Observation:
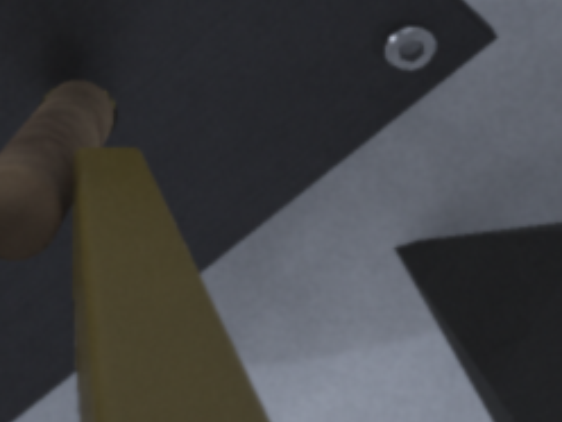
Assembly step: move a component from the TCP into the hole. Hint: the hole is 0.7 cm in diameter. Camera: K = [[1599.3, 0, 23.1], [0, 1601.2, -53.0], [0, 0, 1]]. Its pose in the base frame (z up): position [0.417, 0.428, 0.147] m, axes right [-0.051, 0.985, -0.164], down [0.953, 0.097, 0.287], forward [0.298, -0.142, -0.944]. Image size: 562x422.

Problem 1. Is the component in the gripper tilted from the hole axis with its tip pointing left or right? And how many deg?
right, 7 degrees

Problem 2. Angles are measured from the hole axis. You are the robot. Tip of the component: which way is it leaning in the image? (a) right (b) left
a

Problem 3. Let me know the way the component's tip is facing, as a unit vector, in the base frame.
[0.23, -0.01, -0.97]

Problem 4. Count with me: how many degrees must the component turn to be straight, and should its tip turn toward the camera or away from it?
25 degrees, toward the camera.

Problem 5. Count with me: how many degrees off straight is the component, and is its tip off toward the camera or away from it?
25 degrees, away from the camera.

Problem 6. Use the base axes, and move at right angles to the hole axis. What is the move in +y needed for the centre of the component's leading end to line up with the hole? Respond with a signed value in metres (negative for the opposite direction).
0.000

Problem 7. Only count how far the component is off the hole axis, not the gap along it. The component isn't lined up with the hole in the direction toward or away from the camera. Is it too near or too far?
Too near

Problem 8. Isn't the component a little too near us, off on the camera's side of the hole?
Yes

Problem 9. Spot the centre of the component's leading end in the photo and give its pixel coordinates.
(79, 114)

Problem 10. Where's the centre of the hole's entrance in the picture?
(76, 116)

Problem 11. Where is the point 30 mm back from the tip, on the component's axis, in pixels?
(29, 187)

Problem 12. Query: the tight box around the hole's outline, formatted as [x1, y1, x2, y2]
[36, 81, 117, 149]

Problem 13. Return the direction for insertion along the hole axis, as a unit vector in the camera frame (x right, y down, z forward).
[-0.03, -0.47, 0.88]

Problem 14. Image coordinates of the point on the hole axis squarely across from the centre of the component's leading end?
(78, 131)

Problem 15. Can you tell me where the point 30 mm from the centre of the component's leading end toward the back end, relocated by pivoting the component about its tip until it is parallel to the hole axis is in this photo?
(104, 363)

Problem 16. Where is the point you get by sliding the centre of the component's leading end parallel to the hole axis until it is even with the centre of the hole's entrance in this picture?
(77, 99)
